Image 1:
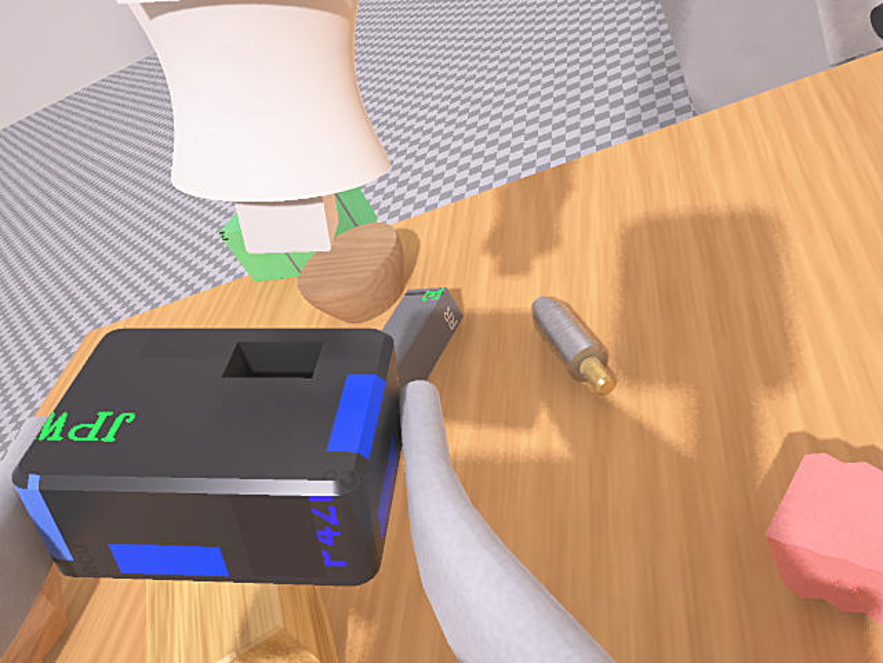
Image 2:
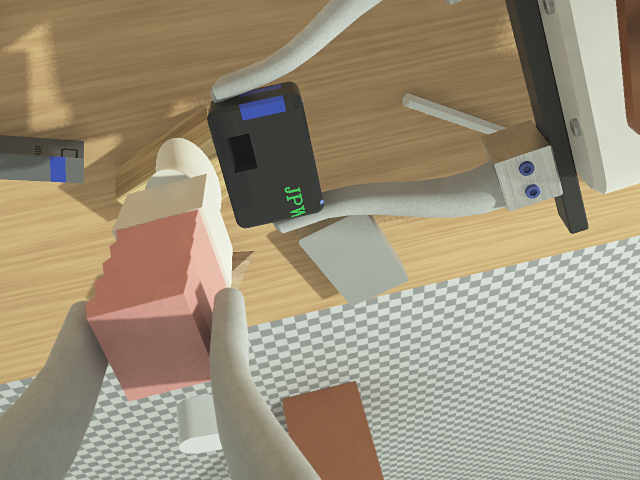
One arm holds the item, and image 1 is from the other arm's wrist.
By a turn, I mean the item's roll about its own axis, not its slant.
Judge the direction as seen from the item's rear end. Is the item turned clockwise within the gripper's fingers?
No
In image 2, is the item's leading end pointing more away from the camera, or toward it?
Away
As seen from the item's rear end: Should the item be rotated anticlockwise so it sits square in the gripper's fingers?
No
